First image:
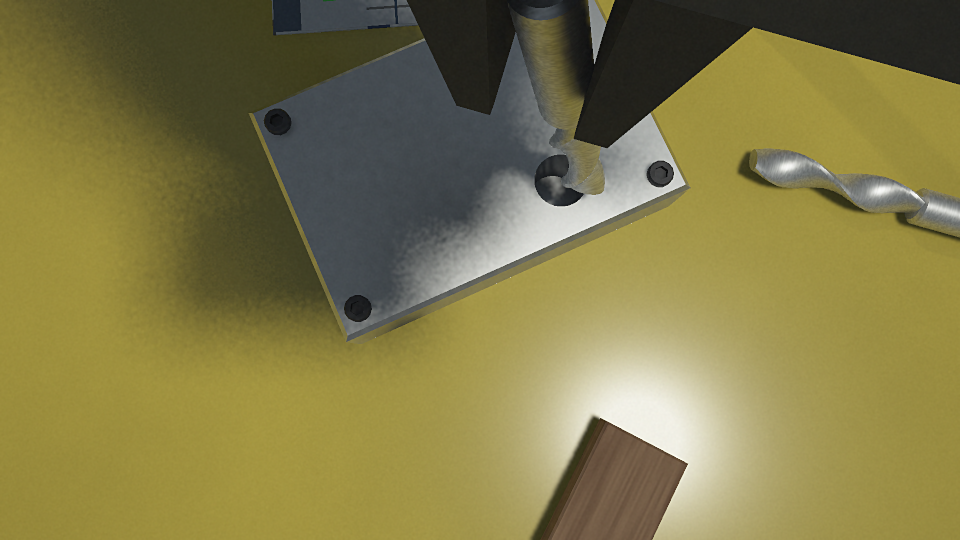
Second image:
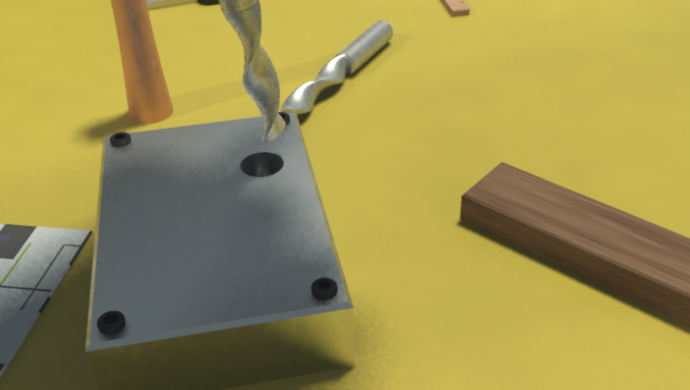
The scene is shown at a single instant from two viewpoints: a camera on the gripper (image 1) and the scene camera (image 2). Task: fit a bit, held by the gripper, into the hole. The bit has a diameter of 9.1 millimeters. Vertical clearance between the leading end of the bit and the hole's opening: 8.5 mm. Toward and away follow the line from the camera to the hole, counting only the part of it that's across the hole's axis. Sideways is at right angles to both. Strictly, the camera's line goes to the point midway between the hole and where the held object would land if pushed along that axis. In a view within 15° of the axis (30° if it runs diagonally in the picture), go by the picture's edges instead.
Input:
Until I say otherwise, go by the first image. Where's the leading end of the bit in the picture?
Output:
[583, 183]
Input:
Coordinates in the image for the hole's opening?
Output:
[560, 180]
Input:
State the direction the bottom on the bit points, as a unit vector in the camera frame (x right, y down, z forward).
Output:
[0.19, 0.18, 0.97]
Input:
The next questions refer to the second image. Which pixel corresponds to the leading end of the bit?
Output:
[273, 131]
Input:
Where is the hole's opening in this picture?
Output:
[261, 164]
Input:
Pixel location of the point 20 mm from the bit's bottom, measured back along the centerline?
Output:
[258, 73]
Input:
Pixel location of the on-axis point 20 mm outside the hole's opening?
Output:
[254, 100]
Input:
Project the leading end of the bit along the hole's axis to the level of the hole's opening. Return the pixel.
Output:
[276, 157]
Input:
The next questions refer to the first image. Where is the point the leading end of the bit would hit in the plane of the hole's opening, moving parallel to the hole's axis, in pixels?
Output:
[578, 193]
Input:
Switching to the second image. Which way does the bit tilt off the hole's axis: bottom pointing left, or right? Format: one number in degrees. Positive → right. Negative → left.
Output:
+7
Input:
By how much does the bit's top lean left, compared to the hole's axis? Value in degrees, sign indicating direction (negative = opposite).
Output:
+7
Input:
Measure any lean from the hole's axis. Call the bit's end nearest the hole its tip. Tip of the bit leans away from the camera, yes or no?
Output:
Yes
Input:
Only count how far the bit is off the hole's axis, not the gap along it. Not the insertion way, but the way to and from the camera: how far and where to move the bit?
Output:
2.6 mm closer to the camera
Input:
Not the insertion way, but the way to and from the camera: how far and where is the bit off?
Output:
2.6 mm too far from the camera
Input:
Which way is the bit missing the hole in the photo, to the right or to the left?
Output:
It's missing it to the right.
